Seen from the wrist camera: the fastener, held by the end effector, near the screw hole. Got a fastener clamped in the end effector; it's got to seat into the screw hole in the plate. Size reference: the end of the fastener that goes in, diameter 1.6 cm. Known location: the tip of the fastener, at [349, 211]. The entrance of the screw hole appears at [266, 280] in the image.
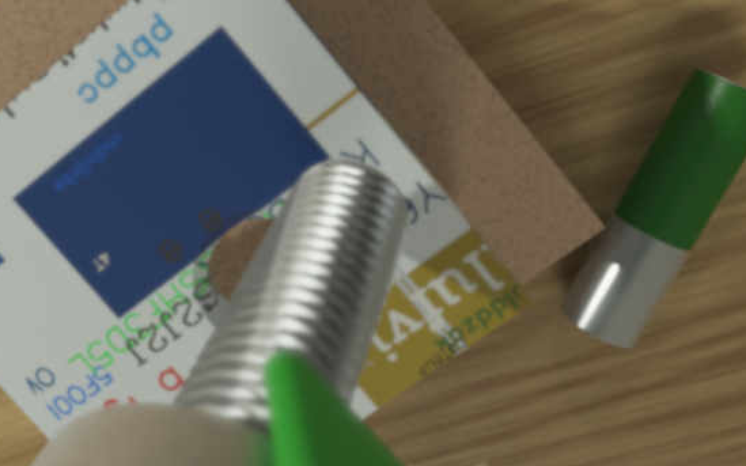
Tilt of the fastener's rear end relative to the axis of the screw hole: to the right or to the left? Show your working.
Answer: Tip at [349, 211]
30 mm back along its center line: [288, 348]
If it were straight, that would be at [368, 302]
The difference has a component of 82.1 px to the left
At about 9.85 px/mm, that's 82.1 / 9.85 = 8.3 mm
Its rear end leans asin(8.3 / 30) = 16° that way, so its tip points to the right
So: left
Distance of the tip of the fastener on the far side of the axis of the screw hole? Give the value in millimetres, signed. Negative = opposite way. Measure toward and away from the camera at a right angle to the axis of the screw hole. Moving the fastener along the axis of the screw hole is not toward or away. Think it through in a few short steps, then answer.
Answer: Tip at [349, 211], screw hole at [266, 280]
Gap along the axis ≈ 9.6 mm
Pushed straight in, it lands at [344, 190]
Its miss has a component of 85.0 px nearer to the camera
Scale that way ≈ 6.75 px/mm
Offset = 85.0 / 6.75 = 12.6 mm
So: -12.6
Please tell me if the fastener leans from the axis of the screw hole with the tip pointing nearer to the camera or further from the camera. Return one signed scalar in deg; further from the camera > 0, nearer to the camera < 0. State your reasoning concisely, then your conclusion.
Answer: Tip at [349, 211]
30 mm back along its center line: [288, 348]
If it were straight, that would be at [368, 302]
The difference has a component of 49.9 px further from the camera
At about 9.06 px/mm, that's 49.9 / 9.06 = 5.5 mm
Its rear end leans asin(5.5 / 30) = 11° that way, so its tip points nearer to the camera
So: -11
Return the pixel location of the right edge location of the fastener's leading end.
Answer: [405, 216]
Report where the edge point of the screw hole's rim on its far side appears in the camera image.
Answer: [271, 336]
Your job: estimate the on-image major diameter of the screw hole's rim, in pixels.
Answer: 122
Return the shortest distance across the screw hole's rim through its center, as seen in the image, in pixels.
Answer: 113
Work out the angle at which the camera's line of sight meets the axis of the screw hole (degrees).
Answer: 22
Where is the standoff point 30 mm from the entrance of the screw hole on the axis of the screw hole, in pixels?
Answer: [263, 377]
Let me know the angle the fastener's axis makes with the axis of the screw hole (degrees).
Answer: 19
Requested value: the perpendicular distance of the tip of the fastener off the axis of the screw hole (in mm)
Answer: 17.2
